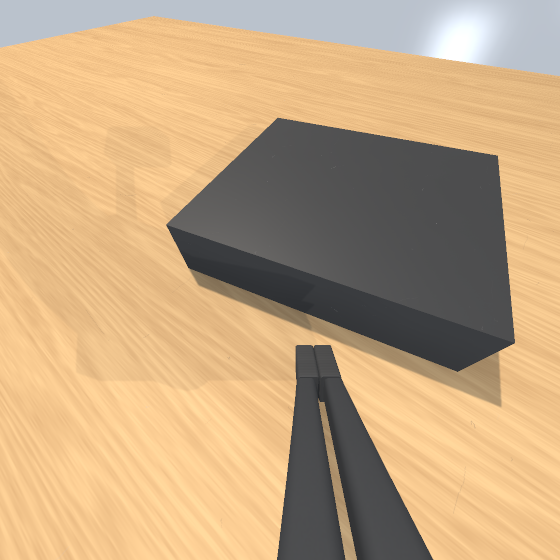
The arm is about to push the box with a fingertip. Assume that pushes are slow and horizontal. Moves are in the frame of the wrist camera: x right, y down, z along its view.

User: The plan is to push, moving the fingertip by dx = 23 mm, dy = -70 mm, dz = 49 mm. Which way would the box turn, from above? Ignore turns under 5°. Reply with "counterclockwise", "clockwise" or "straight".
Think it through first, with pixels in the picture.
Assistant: The push goes from (312, 356) to (333, 247).
In the picture, it goes mostly up.
The center of mass is at (344, 211). Projected to the push's height, it's at (340, 225).
The push's line passes through the center of mass.
Pushing up, through the center of mass, slides it with almost no turn.
Answer: straight
